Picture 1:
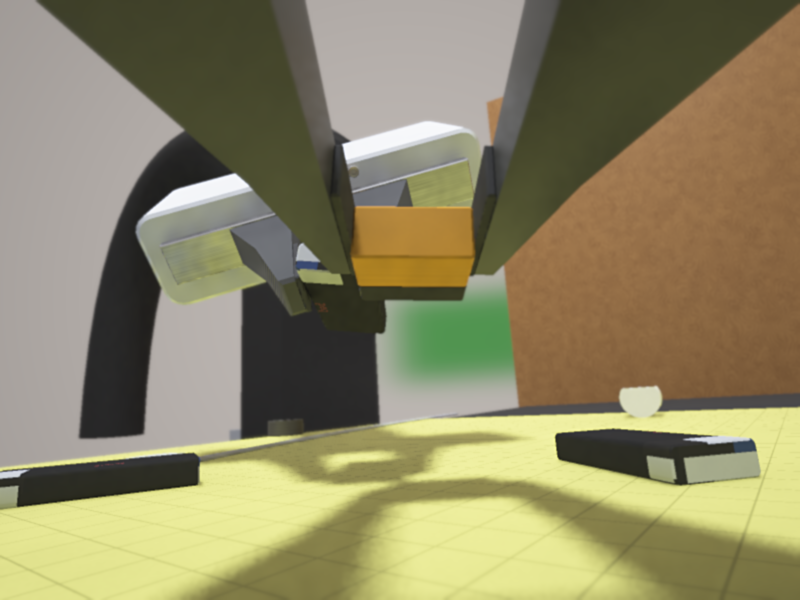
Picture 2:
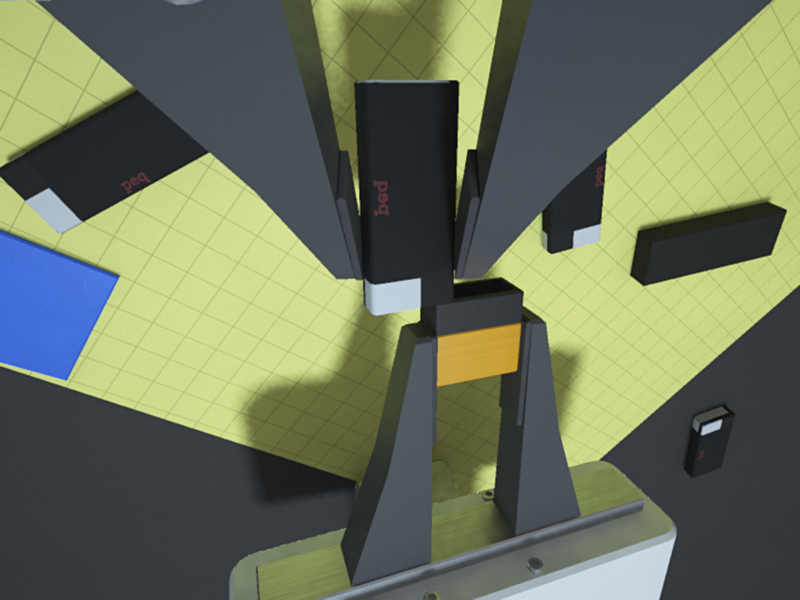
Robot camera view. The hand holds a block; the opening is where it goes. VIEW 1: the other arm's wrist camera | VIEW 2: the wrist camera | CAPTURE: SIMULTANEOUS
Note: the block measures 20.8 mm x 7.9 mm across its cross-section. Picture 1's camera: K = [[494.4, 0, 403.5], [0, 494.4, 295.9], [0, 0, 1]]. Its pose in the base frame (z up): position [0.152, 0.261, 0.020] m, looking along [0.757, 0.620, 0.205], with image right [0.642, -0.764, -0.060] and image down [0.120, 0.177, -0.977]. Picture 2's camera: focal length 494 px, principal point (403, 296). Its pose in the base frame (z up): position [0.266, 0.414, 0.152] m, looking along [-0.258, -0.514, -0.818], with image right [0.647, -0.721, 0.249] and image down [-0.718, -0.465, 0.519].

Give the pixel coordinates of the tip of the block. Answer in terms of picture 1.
(336, 258)
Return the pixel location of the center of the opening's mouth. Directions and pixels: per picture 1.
(412, 278)
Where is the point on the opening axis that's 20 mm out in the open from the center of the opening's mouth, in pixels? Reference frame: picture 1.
(412, 307)
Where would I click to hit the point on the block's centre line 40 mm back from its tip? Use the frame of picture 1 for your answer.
(353, 312)
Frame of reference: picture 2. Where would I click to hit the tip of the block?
(409, 303)
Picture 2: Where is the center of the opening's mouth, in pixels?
(471, 289)
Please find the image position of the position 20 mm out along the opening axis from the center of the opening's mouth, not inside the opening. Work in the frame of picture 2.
(474, 213)
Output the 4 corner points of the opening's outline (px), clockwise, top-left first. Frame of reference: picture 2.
(427, 288), (500, 279), (516, 289), (439, 300)
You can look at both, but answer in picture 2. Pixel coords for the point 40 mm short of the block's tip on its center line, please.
(407, 126)
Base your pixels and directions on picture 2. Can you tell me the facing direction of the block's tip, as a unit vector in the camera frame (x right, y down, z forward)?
[0.01, 0.93, 0.37]
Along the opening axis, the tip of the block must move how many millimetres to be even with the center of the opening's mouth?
1 mm
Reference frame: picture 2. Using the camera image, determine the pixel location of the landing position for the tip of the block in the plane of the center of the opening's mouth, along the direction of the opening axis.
(409, 307)
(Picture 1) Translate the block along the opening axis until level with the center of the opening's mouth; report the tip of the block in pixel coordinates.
(336, 256)
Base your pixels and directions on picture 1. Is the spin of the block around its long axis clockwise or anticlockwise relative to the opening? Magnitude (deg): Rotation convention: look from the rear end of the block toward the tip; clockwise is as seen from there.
anticlockwise, 4°
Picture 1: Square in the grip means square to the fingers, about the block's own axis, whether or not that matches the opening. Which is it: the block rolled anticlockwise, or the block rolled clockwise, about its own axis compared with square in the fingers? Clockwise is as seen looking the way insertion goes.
anticlockwise
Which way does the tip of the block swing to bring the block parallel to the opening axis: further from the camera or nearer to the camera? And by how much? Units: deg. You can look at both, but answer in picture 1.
0°
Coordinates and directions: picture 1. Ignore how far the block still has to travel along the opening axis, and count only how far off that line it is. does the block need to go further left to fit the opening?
no
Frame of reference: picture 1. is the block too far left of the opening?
yes
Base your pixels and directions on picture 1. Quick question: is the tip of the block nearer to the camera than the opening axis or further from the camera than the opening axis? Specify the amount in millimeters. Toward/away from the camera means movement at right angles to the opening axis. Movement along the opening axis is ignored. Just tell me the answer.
further, 9 mm
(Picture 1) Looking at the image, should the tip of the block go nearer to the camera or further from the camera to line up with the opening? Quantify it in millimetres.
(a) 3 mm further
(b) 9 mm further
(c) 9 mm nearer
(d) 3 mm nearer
c
